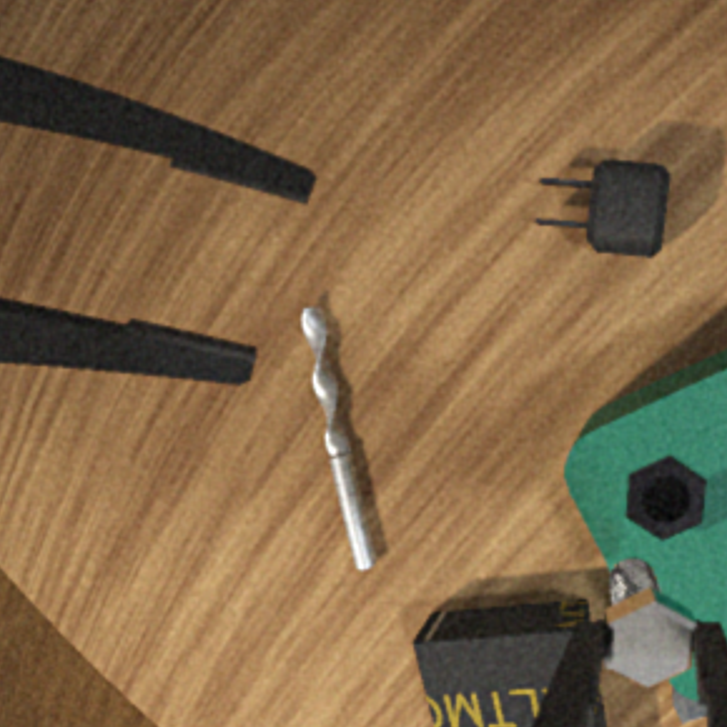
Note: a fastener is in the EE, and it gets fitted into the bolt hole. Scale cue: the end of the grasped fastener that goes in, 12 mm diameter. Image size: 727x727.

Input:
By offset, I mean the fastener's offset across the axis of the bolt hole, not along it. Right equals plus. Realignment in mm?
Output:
8.2 mm
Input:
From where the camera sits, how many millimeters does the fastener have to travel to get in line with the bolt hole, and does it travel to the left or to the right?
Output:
8.2 mm, to the right
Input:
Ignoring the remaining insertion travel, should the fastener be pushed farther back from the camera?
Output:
No.
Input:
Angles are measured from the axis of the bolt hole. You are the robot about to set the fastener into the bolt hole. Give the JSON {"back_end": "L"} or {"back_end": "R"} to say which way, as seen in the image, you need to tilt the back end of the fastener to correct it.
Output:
{"back_end": "L"}
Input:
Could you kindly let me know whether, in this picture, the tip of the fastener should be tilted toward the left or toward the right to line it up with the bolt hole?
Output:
The tip should be tilted toward the right.
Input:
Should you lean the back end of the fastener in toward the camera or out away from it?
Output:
toward
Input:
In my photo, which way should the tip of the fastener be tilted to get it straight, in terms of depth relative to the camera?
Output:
Away from the camera
